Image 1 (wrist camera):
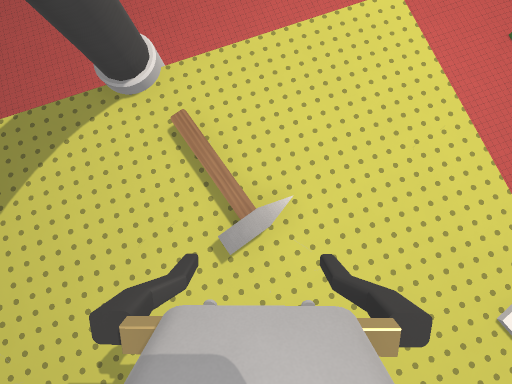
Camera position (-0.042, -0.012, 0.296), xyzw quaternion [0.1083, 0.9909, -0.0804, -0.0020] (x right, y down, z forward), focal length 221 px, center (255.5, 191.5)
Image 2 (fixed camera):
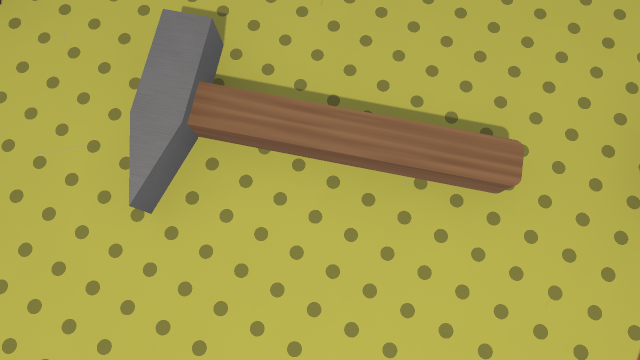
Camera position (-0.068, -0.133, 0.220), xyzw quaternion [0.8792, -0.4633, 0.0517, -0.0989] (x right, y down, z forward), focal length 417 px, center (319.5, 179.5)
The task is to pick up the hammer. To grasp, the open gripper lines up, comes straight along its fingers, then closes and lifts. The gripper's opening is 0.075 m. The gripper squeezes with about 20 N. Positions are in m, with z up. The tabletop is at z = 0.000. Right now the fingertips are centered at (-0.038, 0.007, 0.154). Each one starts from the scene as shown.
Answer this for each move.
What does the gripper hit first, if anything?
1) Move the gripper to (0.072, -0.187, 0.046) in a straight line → Nothing
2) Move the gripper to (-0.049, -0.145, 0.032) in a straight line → Nothing
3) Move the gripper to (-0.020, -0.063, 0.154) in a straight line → Nothing
